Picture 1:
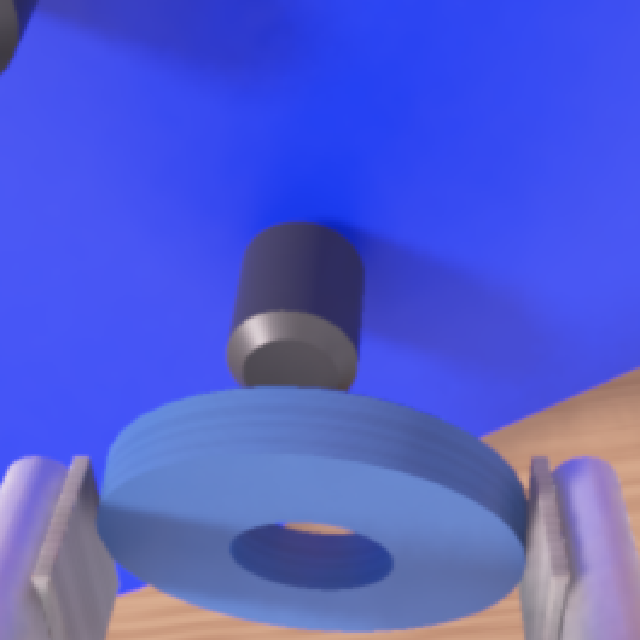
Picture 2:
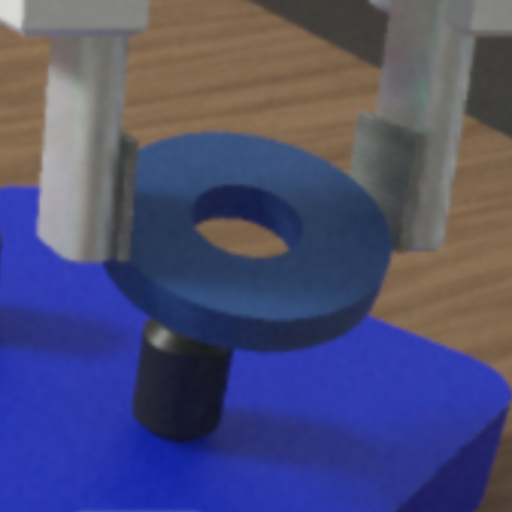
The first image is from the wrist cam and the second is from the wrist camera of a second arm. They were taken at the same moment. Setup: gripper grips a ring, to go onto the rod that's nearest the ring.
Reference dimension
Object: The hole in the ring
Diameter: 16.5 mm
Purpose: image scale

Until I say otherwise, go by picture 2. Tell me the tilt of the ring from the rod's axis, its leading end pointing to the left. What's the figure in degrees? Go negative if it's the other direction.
4

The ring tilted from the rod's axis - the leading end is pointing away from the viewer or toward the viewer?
Away

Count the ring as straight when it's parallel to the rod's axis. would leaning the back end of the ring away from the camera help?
yes

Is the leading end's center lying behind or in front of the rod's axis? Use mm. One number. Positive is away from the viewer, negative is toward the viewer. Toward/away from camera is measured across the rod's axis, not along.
-1.8

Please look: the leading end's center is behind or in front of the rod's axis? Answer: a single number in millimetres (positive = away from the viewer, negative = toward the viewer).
-1.8
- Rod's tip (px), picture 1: (290, 376)
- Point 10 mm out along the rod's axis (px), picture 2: (200, 265)
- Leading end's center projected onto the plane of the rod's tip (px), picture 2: (223, 333)

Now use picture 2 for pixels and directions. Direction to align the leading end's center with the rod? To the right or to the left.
Left

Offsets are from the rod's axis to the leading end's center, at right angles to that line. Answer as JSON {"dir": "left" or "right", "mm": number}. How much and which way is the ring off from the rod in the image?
{"dir": "right", "mm": 5.1}
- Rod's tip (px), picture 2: (191, 322)
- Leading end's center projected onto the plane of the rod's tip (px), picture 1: (327, 403)
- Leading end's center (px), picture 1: (318, 499)
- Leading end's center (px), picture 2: (237, 254)
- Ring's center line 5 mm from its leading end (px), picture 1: (313, 543)
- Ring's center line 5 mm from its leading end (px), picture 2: (244, 228)
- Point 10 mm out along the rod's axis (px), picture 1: (282, 445)

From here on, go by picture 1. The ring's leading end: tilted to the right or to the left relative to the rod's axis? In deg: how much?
0°
